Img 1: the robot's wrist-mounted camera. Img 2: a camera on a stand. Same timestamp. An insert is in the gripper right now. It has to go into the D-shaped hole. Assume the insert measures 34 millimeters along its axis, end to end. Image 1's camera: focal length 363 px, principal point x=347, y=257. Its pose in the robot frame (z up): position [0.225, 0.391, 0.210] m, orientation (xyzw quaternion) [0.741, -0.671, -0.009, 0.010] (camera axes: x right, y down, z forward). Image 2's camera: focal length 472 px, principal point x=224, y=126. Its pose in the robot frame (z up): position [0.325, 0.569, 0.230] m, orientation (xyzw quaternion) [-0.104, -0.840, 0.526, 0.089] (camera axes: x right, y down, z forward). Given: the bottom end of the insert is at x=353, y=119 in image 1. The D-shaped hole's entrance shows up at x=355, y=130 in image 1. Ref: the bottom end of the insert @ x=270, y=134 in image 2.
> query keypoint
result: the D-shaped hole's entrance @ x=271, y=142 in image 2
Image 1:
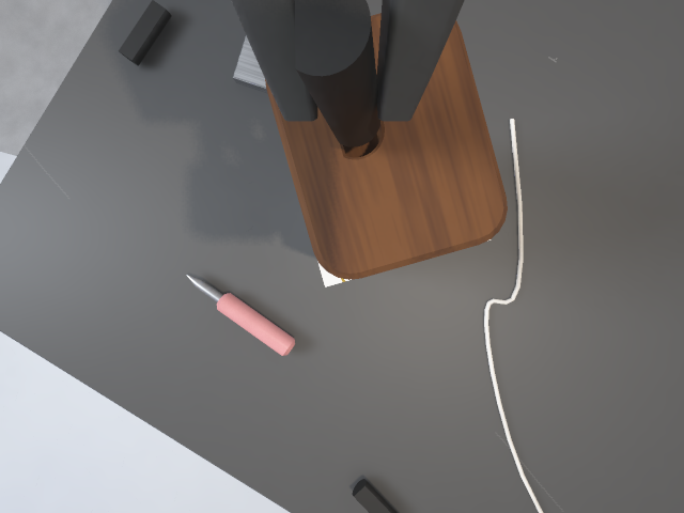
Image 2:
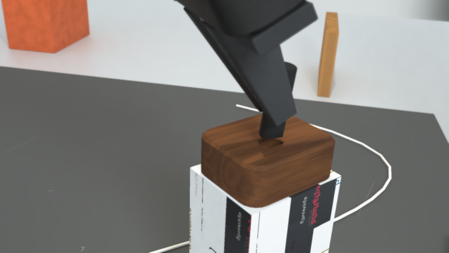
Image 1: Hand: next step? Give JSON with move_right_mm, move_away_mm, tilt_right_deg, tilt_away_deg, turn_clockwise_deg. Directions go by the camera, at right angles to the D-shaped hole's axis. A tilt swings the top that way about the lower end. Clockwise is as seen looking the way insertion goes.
{"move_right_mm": 0.4, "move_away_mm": -0.7, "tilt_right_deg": 7, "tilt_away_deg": 2, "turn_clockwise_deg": -16}
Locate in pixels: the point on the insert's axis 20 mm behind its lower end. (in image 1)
x=339, y=77
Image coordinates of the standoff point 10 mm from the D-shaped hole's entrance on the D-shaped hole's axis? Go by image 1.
x=356, y=112
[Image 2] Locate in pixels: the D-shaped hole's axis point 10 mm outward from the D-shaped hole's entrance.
x=272, y=122
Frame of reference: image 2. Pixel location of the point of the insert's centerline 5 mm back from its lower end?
x=272, y=125
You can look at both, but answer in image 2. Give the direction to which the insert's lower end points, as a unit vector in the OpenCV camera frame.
[-0.12, 0.85, 0.52]
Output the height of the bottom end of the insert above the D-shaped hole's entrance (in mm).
4.2 mm
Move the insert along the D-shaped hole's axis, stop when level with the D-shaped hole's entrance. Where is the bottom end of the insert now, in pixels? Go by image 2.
x=270, y=142
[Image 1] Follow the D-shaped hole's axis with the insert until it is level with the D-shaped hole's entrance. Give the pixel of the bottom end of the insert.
x=353, y=126
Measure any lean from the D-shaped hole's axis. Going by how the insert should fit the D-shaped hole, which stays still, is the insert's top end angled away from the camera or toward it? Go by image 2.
The top end is angled 5 degrees toward the camera.
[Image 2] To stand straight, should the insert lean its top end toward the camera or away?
away
